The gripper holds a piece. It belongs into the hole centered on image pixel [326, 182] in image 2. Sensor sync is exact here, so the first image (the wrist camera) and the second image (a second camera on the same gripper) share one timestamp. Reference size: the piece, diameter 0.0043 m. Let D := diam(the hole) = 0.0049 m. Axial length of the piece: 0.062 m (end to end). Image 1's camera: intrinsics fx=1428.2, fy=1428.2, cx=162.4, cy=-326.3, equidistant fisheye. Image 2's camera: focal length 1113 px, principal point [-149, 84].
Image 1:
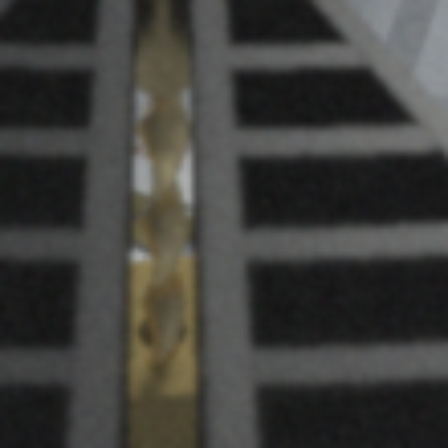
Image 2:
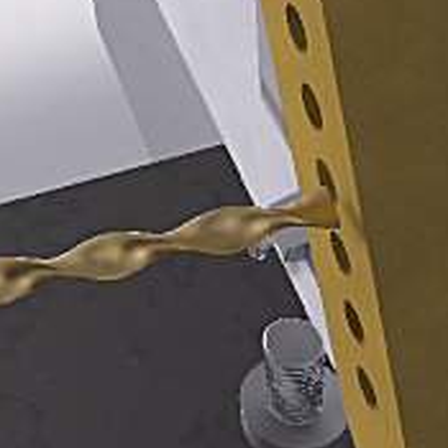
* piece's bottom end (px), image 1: [162, 357]
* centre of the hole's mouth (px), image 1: [162, 331]
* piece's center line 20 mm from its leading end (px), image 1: [162, 210]
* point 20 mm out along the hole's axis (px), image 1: [152, 186]
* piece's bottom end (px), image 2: [332, 207]
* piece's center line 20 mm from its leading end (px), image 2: [117, 254]
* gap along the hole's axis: 1.2 mm
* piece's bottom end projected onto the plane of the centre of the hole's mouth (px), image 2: [345, 203]
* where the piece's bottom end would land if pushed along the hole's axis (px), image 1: [163, 364]
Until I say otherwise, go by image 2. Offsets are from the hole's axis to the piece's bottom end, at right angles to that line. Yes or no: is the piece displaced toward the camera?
Yes
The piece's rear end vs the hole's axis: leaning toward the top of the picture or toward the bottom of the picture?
up
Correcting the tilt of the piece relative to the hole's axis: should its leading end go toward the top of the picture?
yes
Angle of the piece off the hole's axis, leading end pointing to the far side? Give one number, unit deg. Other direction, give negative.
1
